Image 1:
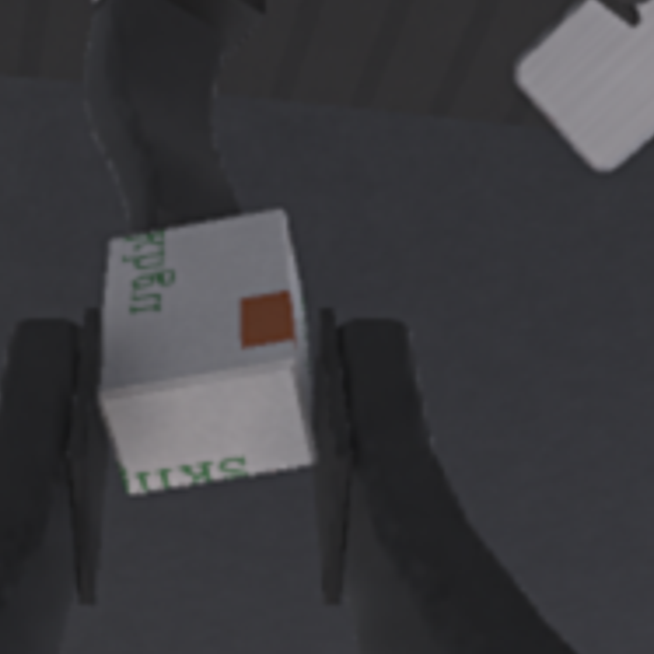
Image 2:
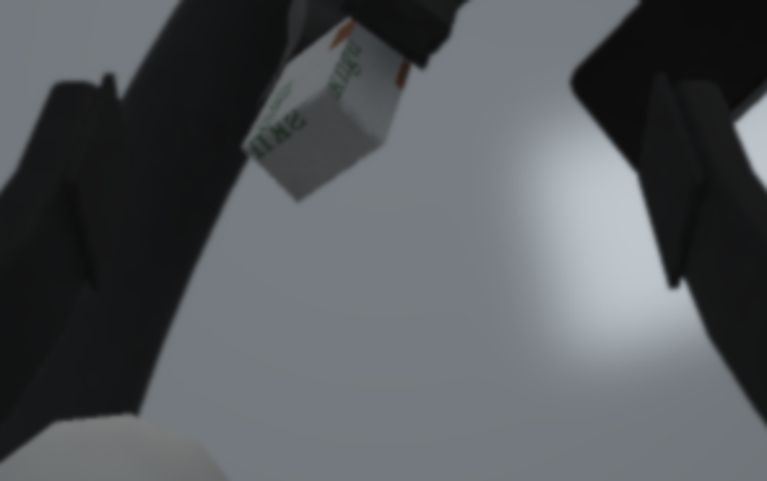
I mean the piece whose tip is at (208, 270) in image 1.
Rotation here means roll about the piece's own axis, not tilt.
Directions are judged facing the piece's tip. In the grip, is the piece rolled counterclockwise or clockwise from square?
Clockwise
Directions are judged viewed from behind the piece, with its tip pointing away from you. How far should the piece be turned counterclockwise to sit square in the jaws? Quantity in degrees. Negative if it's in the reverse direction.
-12
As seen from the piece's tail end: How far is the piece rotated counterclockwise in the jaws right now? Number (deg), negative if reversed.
12
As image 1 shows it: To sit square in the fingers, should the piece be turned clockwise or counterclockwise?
Clockwise
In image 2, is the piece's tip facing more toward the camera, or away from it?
Toward
